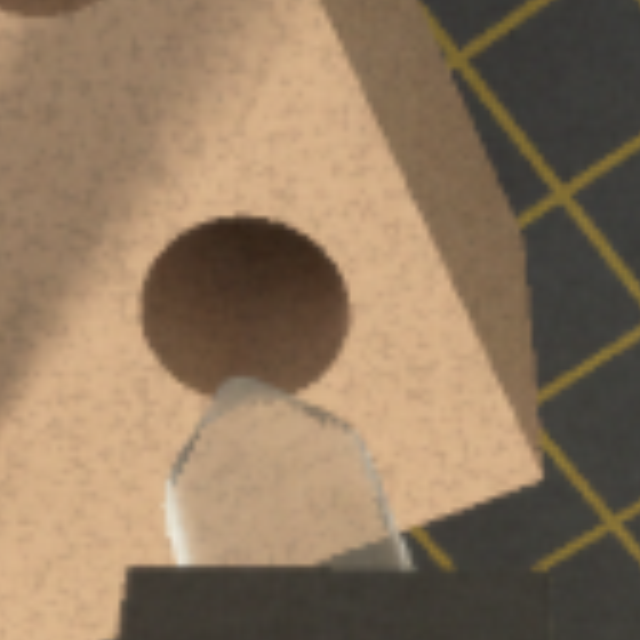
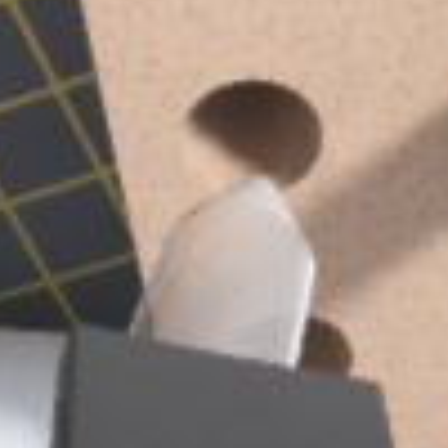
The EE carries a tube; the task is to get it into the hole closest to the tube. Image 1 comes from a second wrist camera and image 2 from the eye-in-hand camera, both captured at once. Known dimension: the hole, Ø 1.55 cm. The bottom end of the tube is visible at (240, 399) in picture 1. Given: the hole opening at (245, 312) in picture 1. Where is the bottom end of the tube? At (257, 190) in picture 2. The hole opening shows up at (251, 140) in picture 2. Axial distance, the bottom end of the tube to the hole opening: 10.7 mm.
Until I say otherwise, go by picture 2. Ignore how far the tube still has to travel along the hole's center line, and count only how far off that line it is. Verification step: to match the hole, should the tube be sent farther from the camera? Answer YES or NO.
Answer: YES

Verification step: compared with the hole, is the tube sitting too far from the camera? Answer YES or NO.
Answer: NO
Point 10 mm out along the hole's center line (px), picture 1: (239, 381)
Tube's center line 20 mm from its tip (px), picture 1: (289, 553)

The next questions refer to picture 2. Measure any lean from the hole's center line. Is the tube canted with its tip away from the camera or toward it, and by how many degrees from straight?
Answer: Tip away from the camera, 3.5°

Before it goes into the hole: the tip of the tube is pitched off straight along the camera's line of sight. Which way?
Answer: Away from the lens

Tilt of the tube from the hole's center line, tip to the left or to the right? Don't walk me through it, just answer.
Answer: Right

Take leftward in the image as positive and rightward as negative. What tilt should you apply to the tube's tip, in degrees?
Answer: 10.7°
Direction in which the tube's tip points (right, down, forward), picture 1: [-0.19, -0.63, 0.76]
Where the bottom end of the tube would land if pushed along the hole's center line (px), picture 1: (246, 323)
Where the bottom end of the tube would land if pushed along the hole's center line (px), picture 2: (253, 132)
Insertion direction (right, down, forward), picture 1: [0.01, -0.64, 0.77]
